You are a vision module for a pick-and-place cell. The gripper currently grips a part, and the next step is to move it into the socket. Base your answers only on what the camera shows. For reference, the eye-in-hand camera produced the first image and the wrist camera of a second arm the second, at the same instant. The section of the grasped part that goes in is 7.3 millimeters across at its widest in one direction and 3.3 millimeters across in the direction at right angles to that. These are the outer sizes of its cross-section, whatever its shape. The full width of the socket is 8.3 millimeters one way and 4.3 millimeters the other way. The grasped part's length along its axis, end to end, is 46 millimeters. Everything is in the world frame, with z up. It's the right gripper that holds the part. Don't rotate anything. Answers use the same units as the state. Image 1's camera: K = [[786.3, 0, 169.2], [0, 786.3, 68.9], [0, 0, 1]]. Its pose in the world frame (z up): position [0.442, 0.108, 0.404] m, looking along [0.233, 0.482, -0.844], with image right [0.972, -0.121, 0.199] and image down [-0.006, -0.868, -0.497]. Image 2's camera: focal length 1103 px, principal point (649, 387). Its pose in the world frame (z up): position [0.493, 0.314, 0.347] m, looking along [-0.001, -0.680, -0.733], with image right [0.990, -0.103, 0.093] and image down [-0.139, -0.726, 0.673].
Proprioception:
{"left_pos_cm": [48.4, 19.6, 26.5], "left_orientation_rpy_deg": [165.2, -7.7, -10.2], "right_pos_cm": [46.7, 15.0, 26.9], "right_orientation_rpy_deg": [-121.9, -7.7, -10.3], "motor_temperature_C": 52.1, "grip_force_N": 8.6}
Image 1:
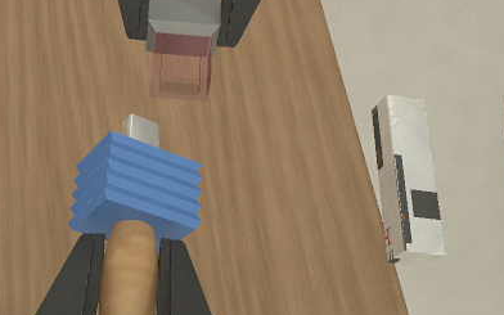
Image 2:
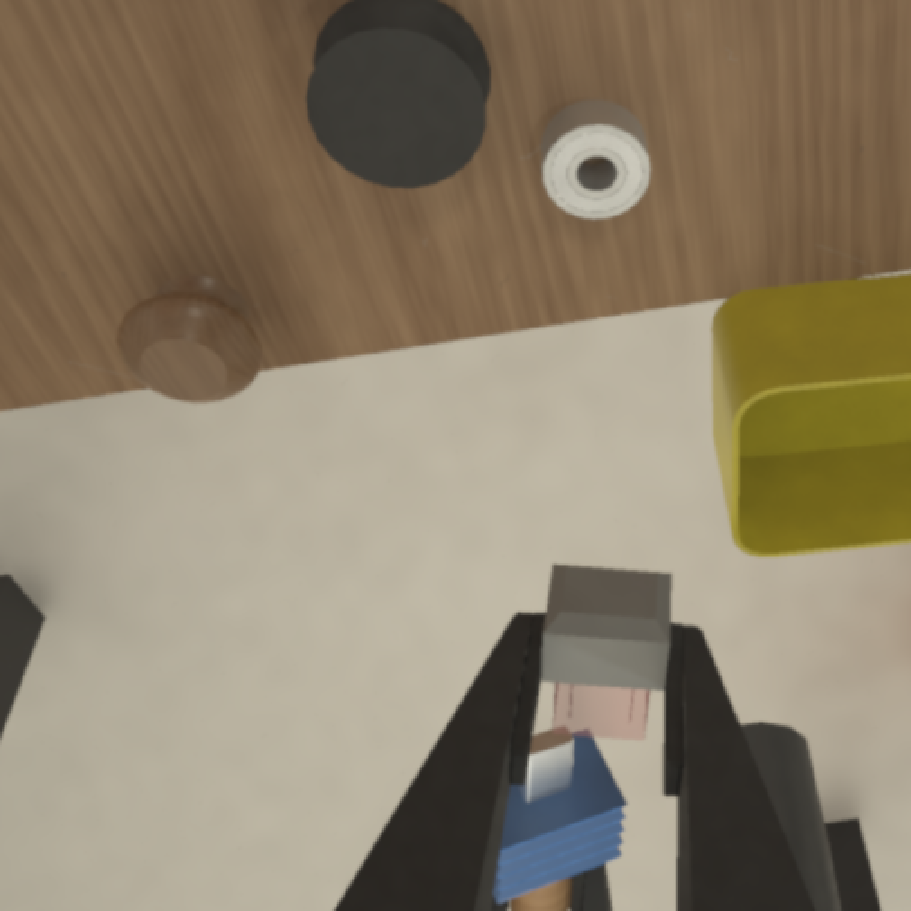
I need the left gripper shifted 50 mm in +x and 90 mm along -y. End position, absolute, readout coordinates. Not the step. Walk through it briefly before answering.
Now at [48.4, 19.6, 26.5]
Move by [5.0, -9.0, 0.0]
x: 48.4 + 5.0 = 53.4
y: 19.6 - 9.0 = 10.6
z: 26.5 + 0.0 = 26.5
=> [53.4, 10.6, 26.5]

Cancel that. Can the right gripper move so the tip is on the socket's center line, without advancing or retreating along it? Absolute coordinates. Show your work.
Now at [46.7, 15.0, 26.9]
Move by [0.7, -0.1, 0.1]
x: 46.7 + 0.7 = 47.4
y: 15.0 - 0.1 = 14.9
z: 26.9 + 0.1 = 27.0
=> [47.4, 14.9, 27.0]
